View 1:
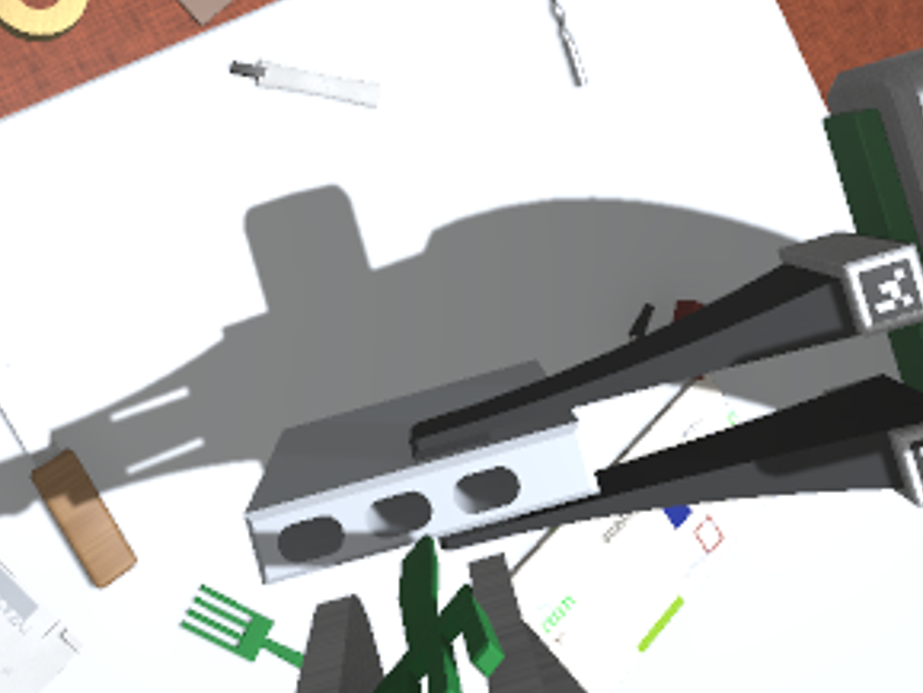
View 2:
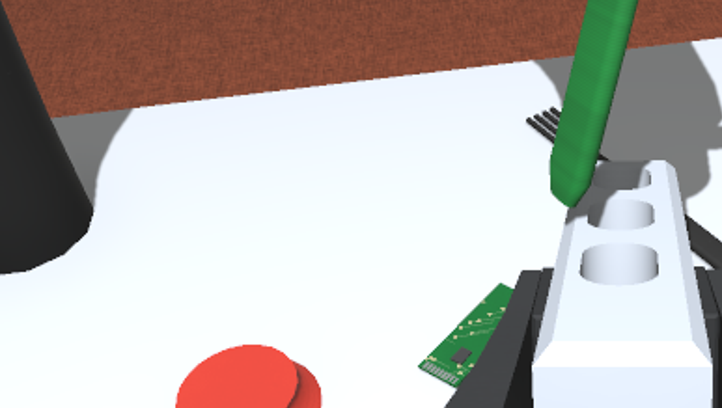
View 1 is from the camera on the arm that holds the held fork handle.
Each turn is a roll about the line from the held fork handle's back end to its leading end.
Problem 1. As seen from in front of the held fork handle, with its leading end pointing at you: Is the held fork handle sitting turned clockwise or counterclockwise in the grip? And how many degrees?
32 deg clockwise
